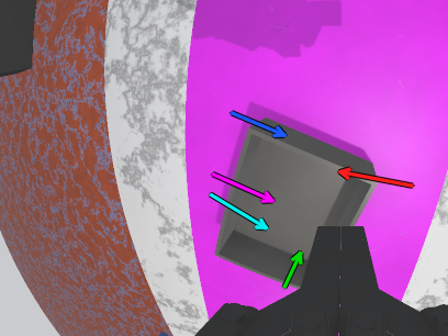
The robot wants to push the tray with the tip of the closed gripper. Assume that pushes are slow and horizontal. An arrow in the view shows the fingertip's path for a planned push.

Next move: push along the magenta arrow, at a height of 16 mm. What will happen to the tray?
It slides along with almost no turn.
